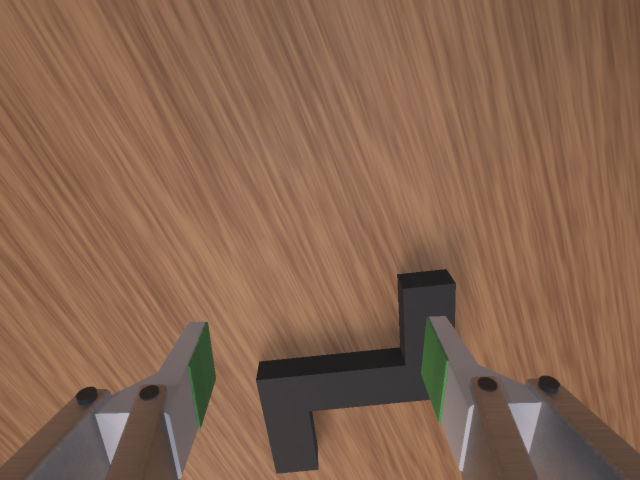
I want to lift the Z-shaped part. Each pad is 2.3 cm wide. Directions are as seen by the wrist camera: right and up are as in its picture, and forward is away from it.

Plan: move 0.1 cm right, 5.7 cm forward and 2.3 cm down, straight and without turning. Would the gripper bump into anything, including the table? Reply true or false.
true

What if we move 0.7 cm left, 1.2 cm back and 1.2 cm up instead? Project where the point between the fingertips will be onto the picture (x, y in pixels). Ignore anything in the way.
(295, 319)

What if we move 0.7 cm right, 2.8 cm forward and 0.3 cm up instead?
(336, 323)
